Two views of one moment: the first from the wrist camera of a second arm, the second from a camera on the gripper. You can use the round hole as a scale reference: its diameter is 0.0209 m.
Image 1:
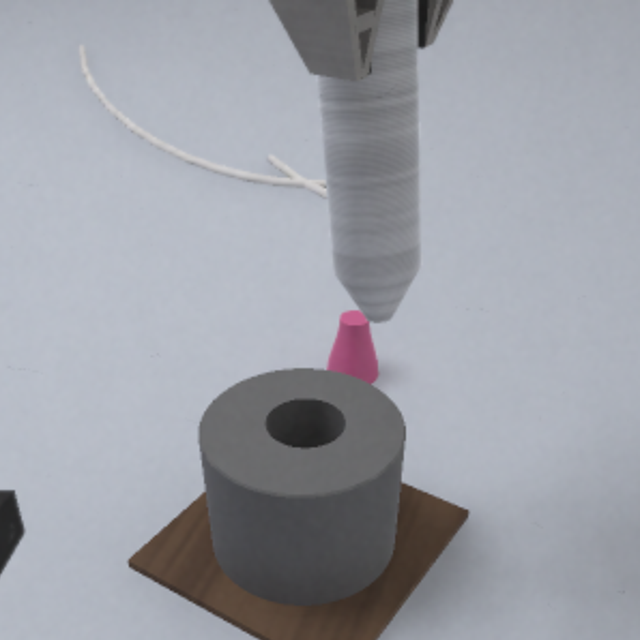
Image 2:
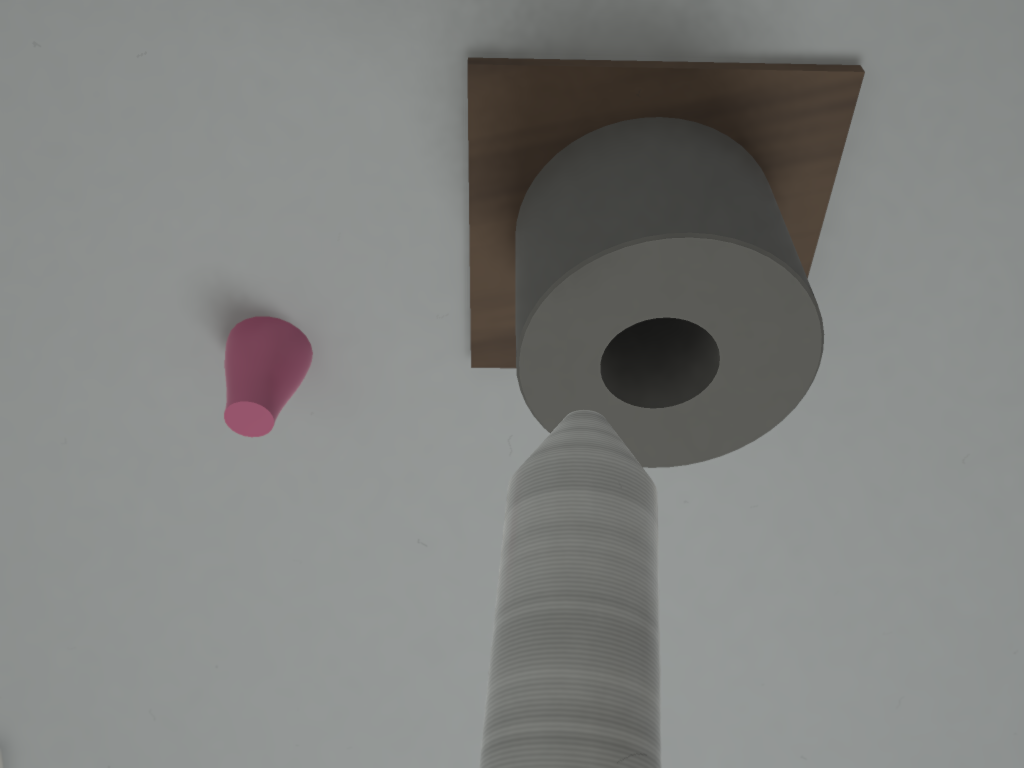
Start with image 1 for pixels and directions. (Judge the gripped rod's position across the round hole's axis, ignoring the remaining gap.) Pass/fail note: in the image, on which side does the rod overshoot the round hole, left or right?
Right
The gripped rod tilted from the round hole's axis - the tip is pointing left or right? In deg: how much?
5.8° right
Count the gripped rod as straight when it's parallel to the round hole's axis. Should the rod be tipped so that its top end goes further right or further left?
right
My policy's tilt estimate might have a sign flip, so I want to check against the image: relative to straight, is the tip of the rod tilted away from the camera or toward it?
The tip is tilted toward the camera.
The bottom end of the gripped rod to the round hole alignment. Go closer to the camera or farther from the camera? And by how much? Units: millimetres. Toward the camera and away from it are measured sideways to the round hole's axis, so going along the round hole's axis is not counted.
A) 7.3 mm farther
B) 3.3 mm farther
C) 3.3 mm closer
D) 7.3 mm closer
D
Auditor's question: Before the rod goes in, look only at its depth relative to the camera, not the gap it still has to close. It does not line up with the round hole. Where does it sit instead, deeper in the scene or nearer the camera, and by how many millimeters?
Deeper in the scene, 7.3 mm
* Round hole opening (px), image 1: (305, 422)
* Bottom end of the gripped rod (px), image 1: (379, 317)
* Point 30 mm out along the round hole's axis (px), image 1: (304, 320)
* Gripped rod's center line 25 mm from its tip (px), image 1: (374, 211)
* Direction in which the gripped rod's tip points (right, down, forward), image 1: [0.09, 0.81, 0.57]
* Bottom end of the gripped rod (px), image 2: (585, 422)
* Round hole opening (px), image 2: (659, 364)
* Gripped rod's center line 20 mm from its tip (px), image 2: (579, 543)
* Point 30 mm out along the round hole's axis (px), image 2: (683, 493)
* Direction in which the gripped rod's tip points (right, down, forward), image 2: [0.08, -0.78, 0.62]
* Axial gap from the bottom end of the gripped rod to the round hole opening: 26.8 mm
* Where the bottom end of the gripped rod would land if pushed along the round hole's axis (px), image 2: (575, 311)
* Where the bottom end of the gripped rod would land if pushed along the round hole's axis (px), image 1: (373, 407)
